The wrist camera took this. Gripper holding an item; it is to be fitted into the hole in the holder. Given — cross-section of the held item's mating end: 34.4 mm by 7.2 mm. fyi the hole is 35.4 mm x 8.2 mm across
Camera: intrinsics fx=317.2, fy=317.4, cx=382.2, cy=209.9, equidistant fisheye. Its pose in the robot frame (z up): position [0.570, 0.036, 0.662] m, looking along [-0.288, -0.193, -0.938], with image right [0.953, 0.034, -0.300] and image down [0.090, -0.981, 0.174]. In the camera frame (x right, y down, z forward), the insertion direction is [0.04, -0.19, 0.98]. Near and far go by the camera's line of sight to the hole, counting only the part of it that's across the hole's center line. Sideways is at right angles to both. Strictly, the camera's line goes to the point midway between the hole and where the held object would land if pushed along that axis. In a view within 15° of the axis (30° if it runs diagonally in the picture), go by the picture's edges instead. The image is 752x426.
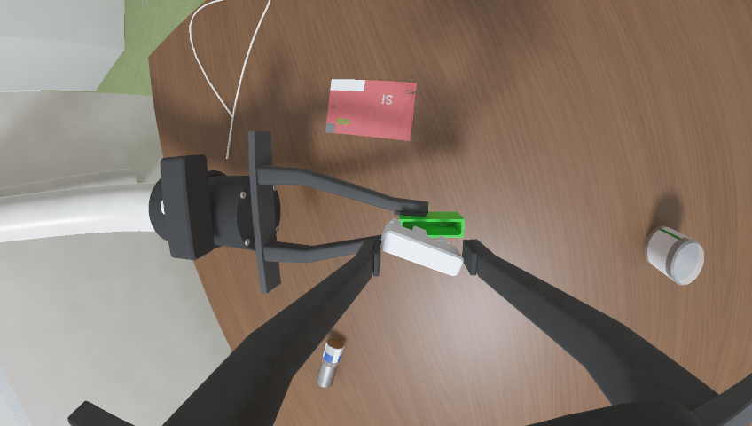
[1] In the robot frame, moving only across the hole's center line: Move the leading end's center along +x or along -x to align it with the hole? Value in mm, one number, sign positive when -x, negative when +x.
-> -9
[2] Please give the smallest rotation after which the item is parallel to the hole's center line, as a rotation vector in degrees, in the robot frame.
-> [0, 0, 0]
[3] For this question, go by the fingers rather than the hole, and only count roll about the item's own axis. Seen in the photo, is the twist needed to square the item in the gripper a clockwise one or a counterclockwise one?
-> It's a counterclockwise twist.
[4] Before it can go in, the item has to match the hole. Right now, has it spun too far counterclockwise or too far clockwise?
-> clockwise
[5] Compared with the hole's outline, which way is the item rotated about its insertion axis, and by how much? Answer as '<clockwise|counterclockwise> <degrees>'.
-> clockwise 21
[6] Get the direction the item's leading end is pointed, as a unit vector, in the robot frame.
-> [-0.26, 0.00, -0.96]
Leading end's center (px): (417, 233)
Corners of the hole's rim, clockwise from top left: (401, 221), (461, 221), (461, 235), (401, 235)
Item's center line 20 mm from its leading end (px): (420, 244)
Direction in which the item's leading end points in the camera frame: [0.04, -0.19, 0.98]
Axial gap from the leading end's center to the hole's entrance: 10 mm
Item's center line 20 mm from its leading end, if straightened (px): (420, 244)
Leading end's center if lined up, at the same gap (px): (434, 232)
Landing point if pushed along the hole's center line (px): (416, 229)
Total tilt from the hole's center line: 0 deg
